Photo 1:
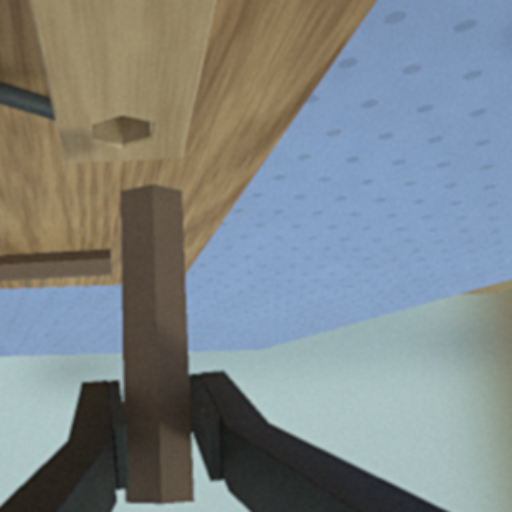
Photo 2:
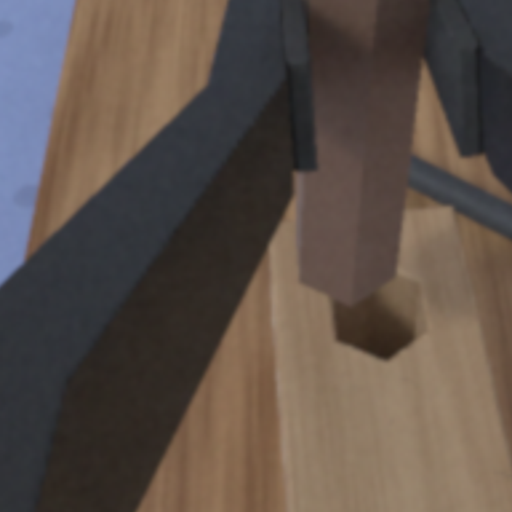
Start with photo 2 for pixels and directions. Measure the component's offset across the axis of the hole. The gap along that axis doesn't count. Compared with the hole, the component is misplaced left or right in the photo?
Left
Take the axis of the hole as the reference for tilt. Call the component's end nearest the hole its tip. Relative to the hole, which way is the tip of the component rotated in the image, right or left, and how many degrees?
Left, 2 degrees
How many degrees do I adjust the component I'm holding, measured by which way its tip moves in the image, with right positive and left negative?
2°
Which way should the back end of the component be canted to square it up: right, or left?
It should be canted left.
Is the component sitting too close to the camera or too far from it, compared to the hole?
Too close
